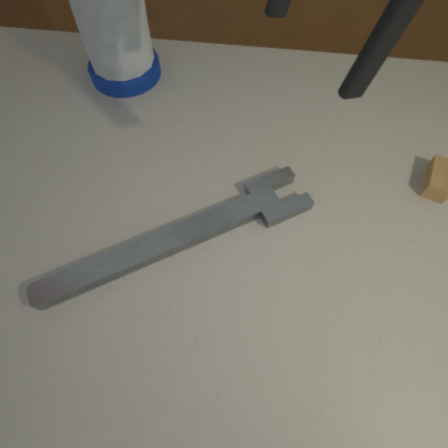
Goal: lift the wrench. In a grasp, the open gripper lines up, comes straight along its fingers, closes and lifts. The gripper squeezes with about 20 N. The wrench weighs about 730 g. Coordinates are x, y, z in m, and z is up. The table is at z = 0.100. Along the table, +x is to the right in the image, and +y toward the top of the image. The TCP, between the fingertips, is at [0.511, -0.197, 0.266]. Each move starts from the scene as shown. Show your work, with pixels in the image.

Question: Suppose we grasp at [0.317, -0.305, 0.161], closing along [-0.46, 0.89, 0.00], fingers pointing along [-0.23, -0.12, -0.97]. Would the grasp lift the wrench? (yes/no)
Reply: Open fingertips: [14, 242] and [36, 330]
Their height above the table: 0.061 m
Way in: clear.
Between the pads: nothing. They close 0.047 m short of it.
Answer: no

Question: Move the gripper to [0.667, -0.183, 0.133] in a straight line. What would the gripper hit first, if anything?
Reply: Path of the gripper's tip: [308, 52] to [438, 170]
Height above the table: 0.166 m to 0.033 m
Nothing is in the way.
Answer: Nothing
